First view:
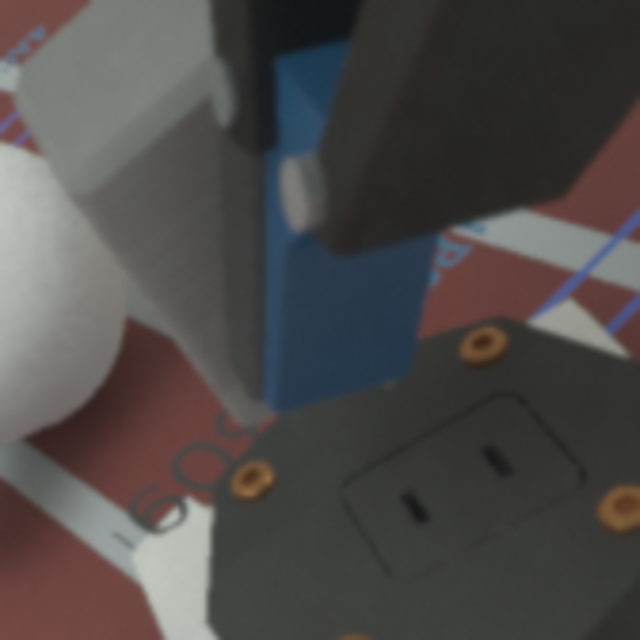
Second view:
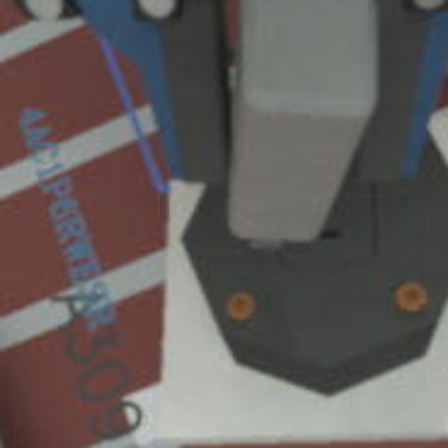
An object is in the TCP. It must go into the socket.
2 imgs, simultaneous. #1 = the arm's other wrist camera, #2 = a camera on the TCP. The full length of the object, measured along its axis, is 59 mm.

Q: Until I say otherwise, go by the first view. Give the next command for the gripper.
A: Tilt the object's rear end 4.4 degrees to the right and 14.6 degrees further from the camera, pivoting on its bottom. Shift the object 11.3 mm to the right and 10.4 mm nearer to the camera. Then slide it straight in.
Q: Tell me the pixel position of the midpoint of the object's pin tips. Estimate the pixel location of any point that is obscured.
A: (340,400)
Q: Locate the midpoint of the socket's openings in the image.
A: (455,484)
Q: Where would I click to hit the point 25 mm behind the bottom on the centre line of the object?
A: (278,286)
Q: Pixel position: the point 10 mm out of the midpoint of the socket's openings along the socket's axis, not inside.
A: (442,432)
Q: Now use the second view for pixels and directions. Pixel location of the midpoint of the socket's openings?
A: (326,210)
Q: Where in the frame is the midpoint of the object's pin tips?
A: (266,218)
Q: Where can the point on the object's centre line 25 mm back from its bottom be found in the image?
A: (280,157)
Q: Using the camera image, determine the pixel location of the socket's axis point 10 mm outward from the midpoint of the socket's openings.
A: (324,184)
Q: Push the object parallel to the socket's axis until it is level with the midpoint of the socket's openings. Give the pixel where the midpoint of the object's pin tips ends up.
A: (273,247)
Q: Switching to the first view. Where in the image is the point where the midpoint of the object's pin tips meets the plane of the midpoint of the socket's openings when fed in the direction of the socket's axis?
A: (363,463)
